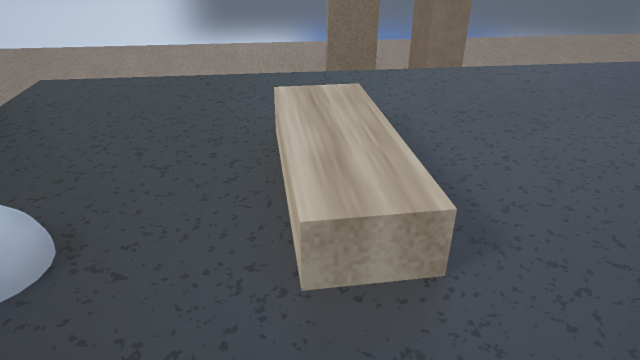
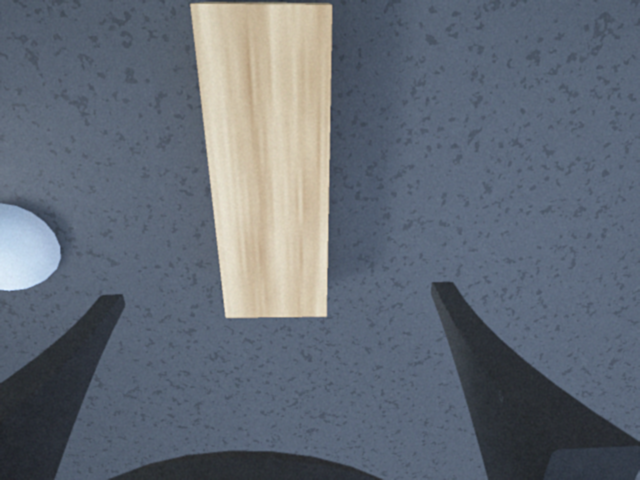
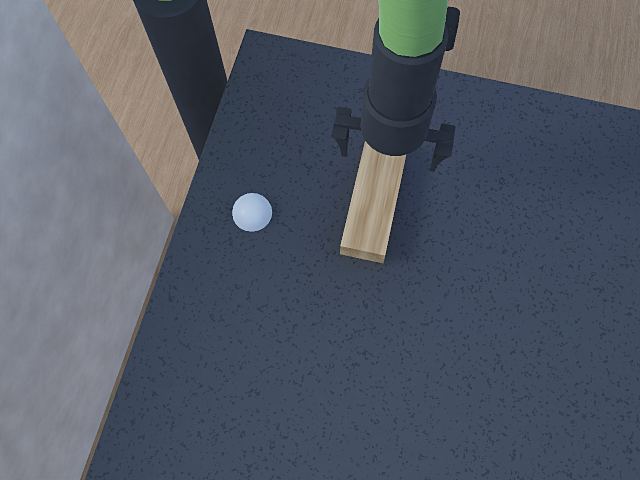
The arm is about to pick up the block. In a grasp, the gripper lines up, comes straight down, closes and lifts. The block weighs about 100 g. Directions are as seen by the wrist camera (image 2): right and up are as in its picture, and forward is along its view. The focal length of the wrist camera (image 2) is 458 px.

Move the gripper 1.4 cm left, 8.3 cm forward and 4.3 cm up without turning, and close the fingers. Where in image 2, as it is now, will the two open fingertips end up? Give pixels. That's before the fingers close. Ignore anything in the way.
(171, 177) and (354, 171)

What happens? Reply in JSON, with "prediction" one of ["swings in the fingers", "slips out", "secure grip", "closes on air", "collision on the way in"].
{"prediction": "secure grip"}
